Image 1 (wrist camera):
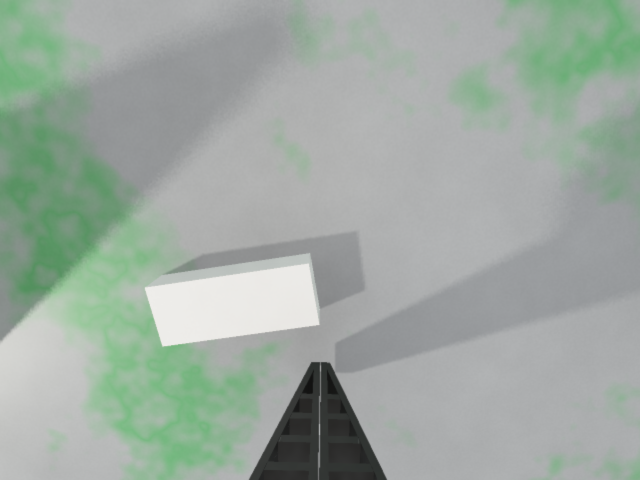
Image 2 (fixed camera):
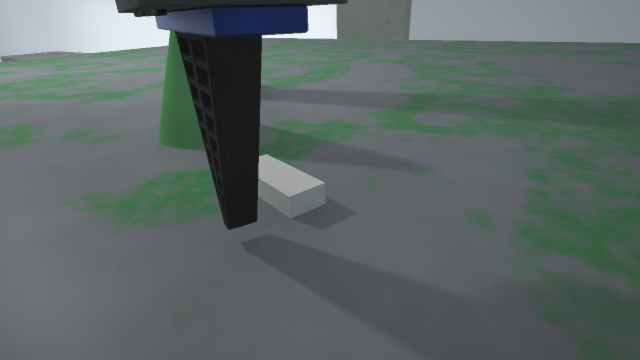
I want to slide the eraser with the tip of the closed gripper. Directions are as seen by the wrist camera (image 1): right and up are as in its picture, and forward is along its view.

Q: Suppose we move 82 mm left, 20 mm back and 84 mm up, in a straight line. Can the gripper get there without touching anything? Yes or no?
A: No

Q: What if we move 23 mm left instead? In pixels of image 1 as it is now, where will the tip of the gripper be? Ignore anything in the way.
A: [250, 377]

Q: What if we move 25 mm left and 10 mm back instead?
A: [238, 390]
